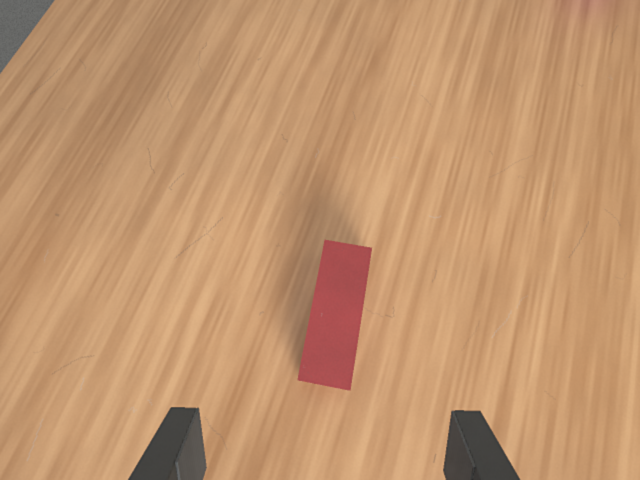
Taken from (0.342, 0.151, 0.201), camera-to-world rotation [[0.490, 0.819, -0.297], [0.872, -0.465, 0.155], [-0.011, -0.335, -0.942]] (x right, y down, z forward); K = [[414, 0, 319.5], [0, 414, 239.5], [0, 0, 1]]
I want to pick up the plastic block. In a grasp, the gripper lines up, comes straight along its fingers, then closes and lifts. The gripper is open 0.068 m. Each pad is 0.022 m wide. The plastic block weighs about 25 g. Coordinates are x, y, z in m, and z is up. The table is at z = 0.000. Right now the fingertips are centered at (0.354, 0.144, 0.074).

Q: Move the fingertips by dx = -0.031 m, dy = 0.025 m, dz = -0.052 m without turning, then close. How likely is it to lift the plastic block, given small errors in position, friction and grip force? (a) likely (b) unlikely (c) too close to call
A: a

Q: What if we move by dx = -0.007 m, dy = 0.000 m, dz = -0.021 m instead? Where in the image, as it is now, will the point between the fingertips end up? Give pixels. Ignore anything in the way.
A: (314, 411)

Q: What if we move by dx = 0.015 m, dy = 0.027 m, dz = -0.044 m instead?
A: (406, 425)

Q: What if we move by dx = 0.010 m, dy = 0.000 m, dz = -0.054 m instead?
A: (337, 448)
